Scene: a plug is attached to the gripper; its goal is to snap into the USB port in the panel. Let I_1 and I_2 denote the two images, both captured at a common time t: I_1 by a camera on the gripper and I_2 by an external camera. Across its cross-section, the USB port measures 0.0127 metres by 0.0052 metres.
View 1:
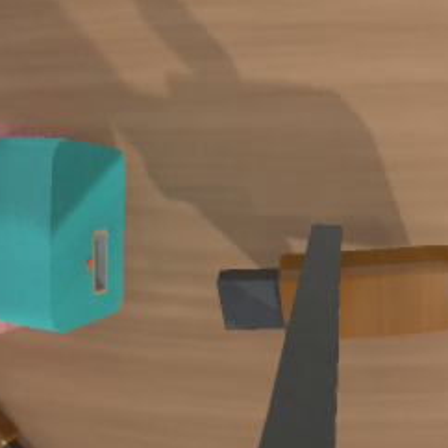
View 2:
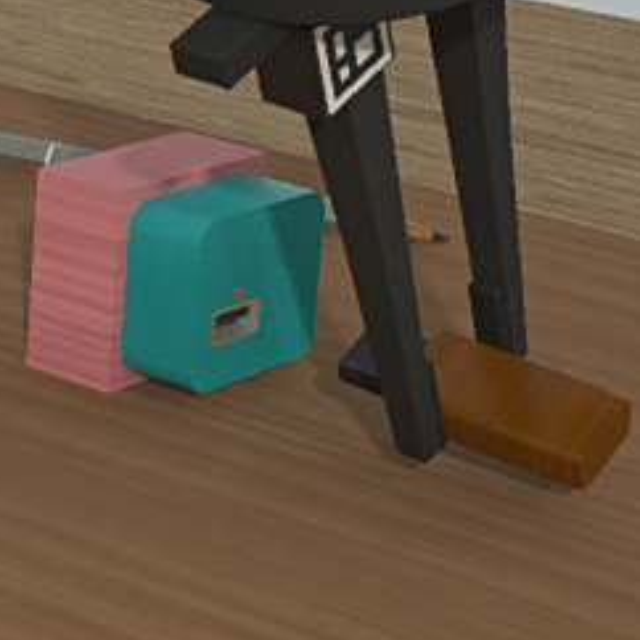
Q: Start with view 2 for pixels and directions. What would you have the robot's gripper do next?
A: Swing the plug's back end 3° toward the top of the picture and 6° toward the viewer, pivoting on its tip. Twist it 27° clockwise, as seen from its back end. Shift the plug 1.7 mm toward the bottom of the picture and 6.1 mm away from the viewer. Then guide it straight in.
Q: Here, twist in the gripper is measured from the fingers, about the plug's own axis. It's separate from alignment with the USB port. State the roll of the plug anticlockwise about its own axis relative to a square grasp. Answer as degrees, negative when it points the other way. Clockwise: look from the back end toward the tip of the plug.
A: 0
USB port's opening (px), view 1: (100,261)
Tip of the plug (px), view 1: (222,300)
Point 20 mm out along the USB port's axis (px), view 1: (186,269)
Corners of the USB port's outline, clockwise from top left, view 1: (95,233), (106,231), (106,288), (95,292)
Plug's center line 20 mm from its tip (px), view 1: (324,296)
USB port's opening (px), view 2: (235,322)
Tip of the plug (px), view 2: (356,349)
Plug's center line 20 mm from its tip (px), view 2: (460,389)
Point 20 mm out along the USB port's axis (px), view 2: (328,351)
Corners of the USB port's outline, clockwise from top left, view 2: (215,316), (258,301), (255,328), (213,343)
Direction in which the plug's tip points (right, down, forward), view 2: [-0.76, -0.31, 0.58]
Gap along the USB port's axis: 28.9 mm
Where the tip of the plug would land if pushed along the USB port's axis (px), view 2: (220,307)
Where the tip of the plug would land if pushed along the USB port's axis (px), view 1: (92,286)
